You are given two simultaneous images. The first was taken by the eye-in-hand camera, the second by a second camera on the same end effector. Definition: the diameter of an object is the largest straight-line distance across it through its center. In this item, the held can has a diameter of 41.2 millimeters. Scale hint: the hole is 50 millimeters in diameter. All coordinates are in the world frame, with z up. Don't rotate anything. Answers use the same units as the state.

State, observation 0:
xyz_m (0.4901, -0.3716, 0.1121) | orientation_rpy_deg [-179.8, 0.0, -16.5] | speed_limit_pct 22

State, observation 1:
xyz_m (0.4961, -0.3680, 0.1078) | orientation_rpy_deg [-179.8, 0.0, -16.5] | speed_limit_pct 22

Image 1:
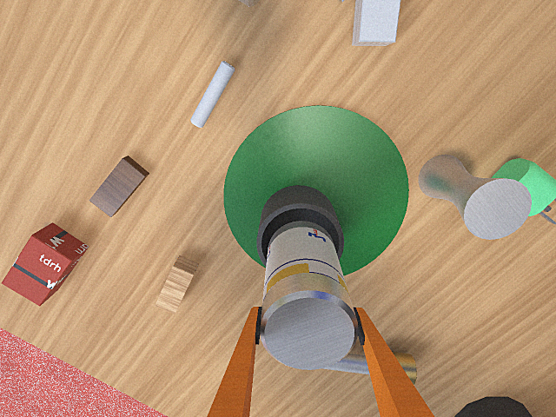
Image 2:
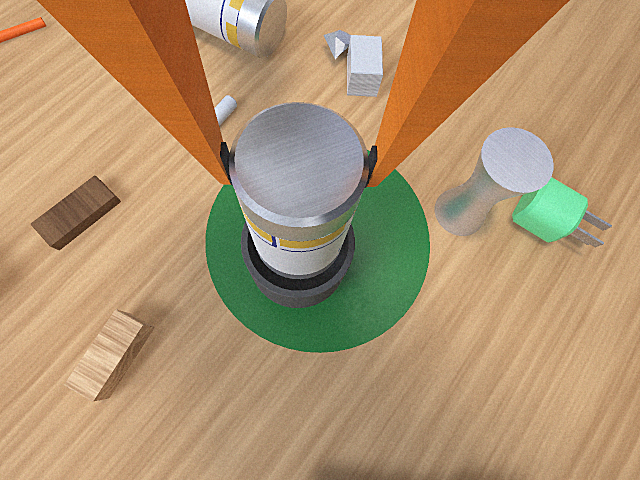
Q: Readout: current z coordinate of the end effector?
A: 0.1078 m
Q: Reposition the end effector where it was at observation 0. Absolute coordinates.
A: (0.4901, -0.3716, 0.1121)
